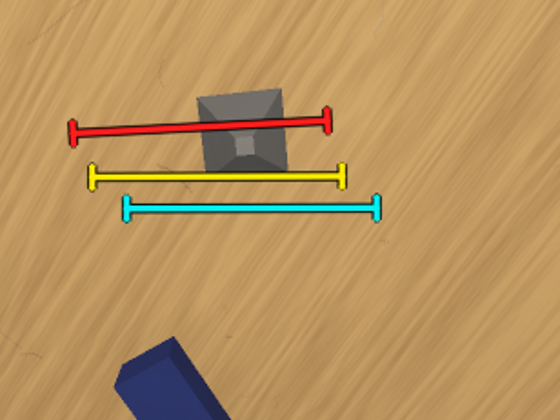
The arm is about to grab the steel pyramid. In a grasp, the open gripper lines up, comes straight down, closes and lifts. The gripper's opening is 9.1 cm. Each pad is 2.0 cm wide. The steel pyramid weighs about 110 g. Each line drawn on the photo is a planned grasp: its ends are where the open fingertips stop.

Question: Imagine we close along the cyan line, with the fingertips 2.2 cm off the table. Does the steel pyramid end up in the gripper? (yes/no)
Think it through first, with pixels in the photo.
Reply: Open fingertips: (126, 208) and (376, 207)
Way in: clear.
Between the pads: nothing. They close 0.6 cm to the side of it.
Answer: no
